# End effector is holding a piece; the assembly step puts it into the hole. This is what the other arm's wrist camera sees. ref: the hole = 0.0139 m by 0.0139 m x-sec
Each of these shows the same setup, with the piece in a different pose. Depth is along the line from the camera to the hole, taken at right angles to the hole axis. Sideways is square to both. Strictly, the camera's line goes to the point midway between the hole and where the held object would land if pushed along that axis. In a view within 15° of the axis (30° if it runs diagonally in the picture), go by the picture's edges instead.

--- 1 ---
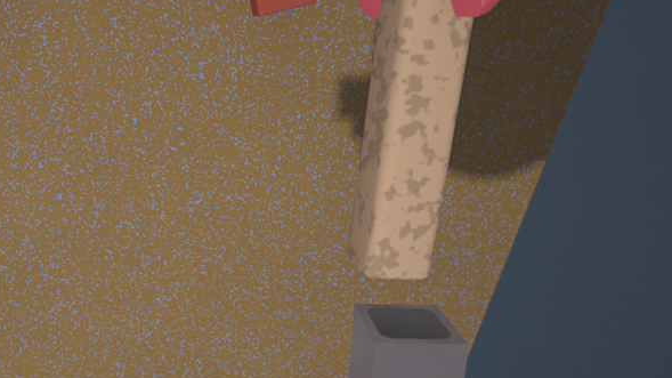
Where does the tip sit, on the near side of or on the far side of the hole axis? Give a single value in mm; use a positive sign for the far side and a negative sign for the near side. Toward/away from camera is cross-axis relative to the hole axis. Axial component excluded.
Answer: 2

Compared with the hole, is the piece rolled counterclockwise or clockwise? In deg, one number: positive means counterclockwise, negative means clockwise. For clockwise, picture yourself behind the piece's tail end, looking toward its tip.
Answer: 8

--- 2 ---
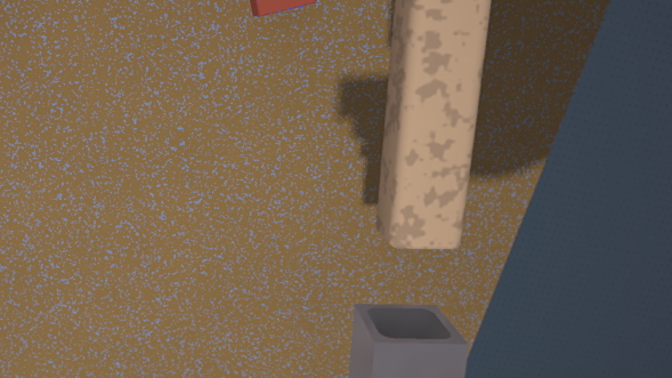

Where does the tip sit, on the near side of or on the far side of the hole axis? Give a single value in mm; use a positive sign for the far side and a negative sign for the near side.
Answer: 0

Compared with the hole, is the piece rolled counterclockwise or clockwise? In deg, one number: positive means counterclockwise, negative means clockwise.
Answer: 0

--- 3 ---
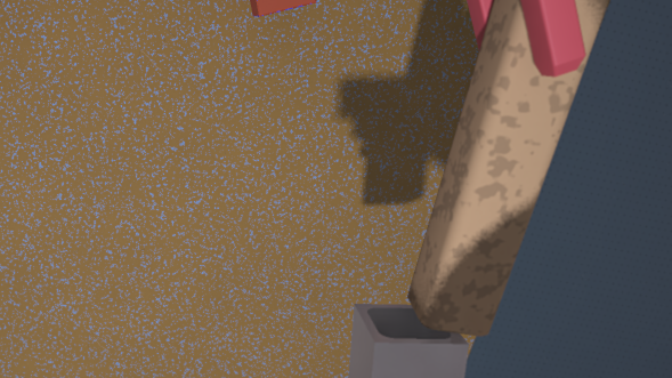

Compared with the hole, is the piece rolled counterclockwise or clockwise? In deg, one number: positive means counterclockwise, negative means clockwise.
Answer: -1

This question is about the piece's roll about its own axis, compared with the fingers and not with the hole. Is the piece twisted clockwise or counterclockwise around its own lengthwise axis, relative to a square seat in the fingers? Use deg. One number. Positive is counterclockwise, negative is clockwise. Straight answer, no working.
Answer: 0

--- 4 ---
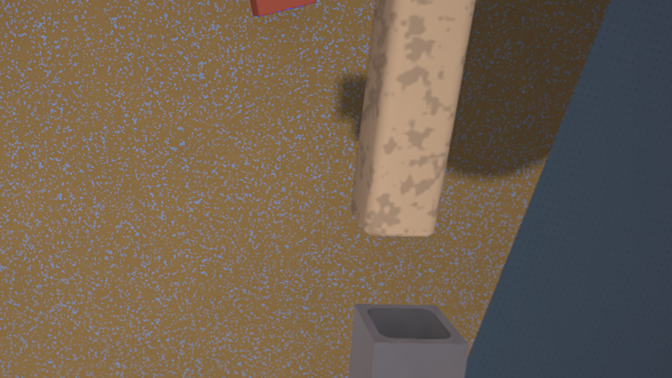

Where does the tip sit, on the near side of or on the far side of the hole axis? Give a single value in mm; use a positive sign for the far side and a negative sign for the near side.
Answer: -2

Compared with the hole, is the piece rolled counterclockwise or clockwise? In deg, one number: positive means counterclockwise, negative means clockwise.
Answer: 3

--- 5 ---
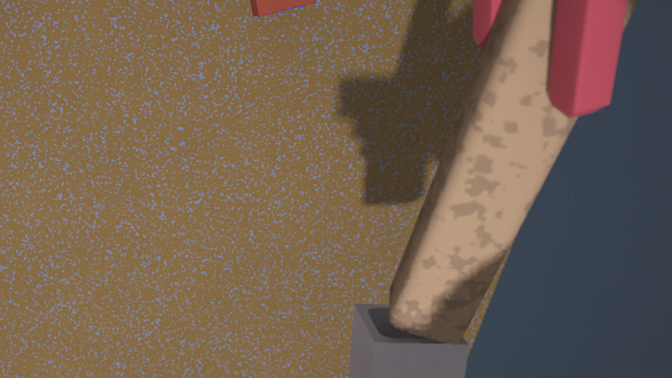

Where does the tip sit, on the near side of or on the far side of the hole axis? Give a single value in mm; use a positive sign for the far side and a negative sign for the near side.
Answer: -3

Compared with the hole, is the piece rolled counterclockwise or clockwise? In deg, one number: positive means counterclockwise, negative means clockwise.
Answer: -13

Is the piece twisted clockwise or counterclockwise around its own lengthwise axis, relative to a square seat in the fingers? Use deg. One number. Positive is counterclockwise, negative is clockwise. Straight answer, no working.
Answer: -22

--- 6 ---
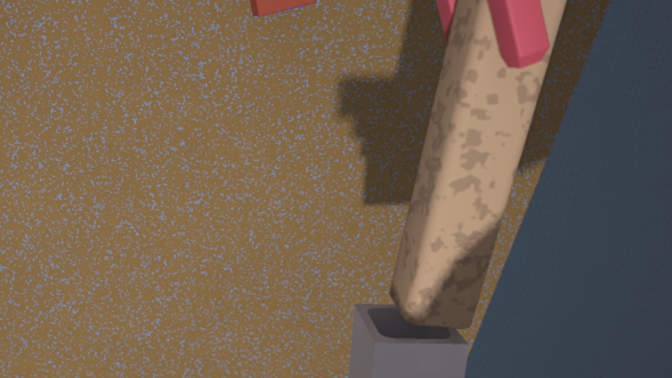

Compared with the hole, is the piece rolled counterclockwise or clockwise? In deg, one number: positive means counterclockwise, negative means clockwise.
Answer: 1

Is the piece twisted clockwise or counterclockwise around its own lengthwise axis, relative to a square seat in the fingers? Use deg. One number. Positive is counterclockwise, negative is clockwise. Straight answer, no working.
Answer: 0
